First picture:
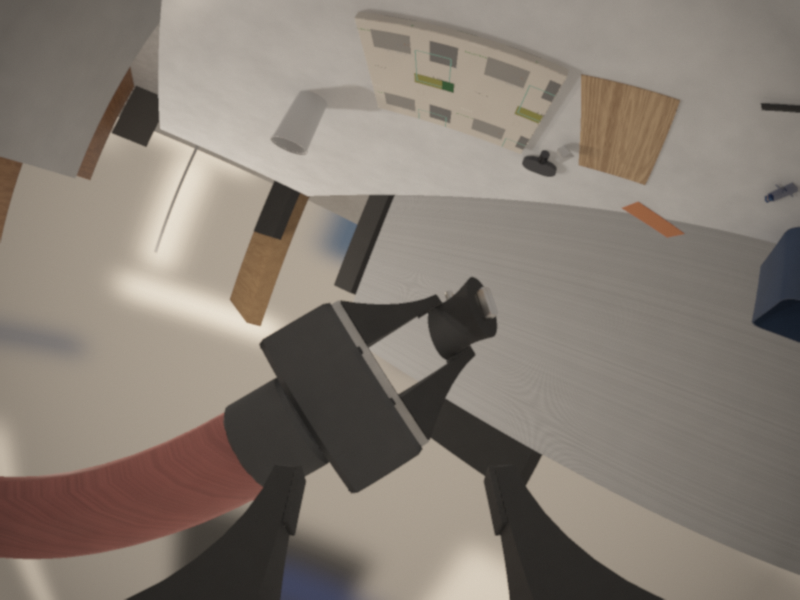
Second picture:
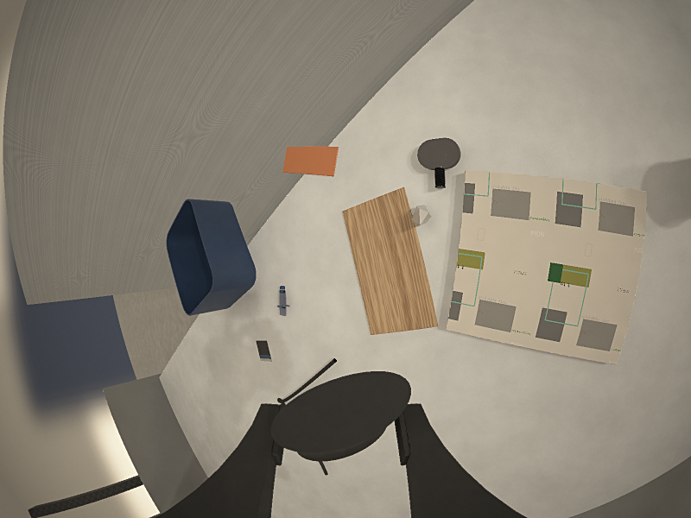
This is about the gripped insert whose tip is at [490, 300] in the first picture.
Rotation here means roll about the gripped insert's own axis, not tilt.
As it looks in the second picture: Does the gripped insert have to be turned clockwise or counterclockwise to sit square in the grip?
Clockwise
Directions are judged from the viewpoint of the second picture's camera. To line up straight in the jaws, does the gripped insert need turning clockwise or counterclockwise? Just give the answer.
Clockwise
